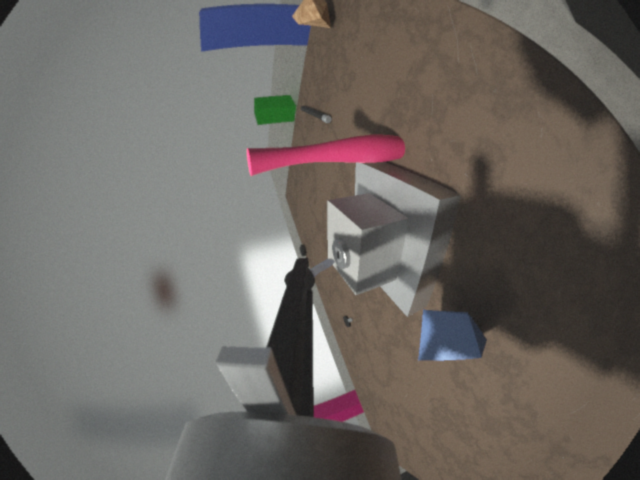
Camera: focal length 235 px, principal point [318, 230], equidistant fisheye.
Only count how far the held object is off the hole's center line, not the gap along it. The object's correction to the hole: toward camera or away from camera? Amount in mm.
Away from camera, 4 mm.
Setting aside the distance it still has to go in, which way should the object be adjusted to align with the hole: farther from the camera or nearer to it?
Farther
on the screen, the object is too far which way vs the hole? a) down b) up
a
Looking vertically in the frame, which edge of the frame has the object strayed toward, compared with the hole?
The bottom edge
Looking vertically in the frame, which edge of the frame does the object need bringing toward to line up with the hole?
The top edge
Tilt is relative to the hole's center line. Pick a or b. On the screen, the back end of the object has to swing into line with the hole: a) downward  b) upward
b
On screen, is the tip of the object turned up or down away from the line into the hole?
up
